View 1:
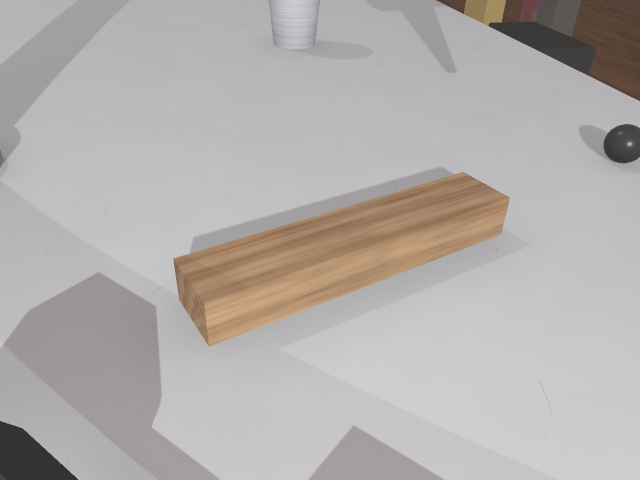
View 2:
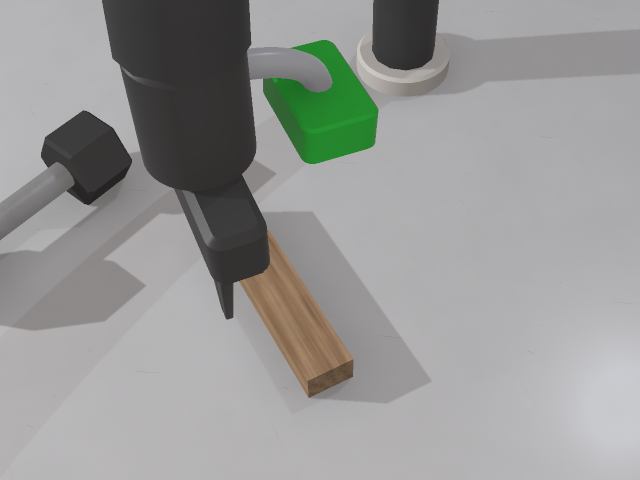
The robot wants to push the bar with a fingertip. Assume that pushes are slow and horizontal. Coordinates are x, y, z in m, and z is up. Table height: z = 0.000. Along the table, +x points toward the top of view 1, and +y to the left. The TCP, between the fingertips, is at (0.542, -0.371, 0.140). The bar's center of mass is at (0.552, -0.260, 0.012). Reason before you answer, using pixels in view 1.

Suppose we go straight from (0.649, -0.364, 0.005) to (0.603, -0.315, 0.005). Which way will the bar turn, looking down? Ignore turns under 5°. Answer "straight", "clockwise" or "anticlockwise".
Center of mass: (357, 245)
Path: (501, 178) to (440, 210)
Looking along the push, its line passes 0.001 m right of the center of mass.
That leaves almost no lever to turn it.
Answer: straight
